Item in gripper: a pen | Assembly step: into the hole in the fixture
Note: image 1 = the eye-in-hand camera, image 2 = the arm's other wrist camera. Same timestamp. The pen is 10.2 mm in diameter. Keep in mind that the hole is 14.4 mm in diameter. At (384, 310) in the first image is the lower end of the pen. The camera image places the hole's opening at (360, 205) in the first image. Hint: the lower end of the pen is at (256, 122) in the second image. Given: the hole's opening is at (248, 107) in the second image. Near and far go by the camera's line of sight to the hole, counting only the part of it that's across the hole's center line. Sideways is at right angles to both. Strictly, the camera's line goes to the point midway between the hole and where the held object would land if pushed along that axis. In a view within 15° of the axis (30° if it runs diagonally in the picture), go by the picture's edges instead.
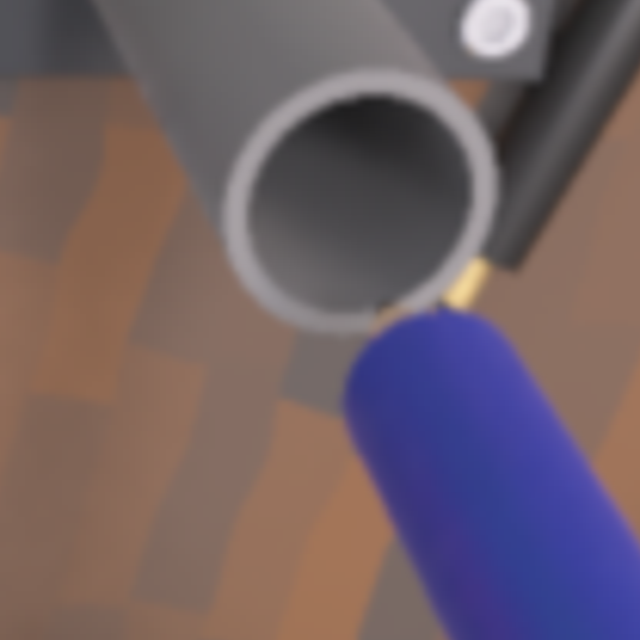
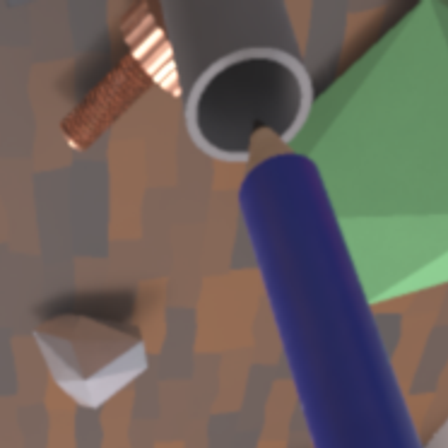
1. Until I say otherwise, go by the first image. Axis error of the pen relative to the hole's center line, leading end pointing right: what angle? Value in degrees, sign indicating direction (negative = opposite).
+3
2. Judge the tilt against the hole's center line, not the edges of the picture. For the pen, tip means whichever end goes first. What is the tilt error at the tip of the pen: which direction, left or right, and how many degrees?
Right, 3°
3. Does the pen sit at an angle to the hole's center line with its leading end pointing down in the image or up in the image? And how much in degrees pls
Down, 2 degrees
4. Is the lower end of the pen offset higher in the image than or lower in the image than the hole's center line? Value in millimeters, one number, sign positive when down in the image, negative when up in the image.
+3.5
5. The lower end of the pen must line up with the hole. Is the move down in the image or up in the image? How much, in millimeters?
Up, 3.5 mm
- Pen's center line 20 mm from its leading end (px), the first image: (460, 444)
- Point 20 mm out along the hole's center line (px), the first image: (444, 334)
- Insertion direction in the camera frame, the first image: [-0.09, -0.55, 0.83]
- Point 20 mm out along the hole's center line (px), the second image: (274, 203)
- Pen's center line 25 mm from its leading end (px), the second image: (302, 256)
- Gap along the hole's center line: 8.2 mm
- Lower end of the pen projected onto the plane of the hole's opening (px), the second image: (246, 84)
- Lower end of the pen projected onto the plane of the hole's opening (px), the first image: (352, 259)
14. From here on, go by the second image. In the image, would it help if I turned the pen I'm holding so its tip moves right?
Yes
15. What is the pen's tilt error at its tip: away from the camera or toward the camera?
The tip is off by 2° toward the camera.
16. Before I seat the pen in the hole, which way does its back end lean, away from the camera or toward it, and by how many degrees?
Away from the camera, by 2 degrees.
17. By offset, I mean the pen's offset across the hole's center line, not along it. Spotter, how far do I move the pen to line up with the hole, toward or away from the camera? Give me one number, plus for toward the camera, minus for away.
-3.4 mm
